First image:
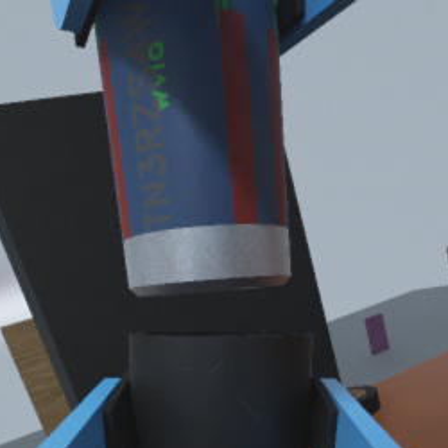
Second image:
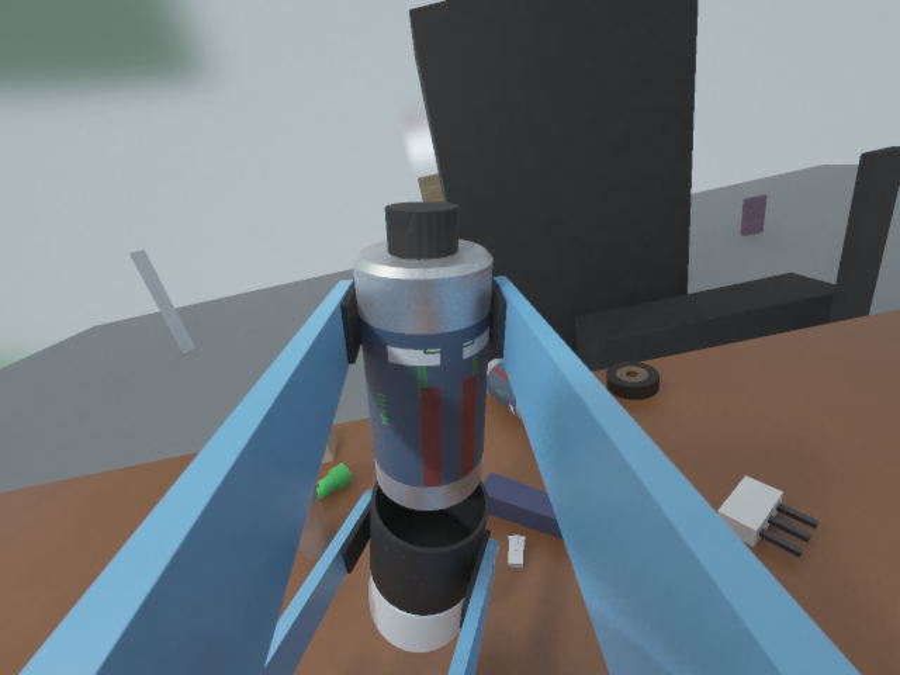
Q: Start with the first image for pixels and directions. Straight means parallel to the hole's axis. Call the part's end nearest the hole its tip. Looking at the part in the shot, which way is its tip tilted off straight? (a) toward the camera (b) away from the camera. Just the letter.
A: b

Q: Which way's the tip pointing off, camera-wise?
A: Away from the camera.

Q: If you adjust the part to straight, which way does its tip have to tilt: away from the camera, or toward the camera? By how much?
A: Toward the camera, 3 degrees

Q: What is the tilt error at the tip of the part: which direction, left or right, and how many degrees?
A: Right, 5°

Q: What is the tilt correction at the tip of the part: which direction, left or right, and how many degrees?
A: Left, 5°

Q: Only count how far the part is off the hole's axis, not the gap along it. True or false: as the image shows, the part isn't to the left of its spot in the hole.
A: False

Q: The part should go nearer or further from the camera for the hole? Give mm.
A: Nearer, 3 mm.

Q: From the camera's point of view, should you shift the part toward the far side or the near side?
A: The near side
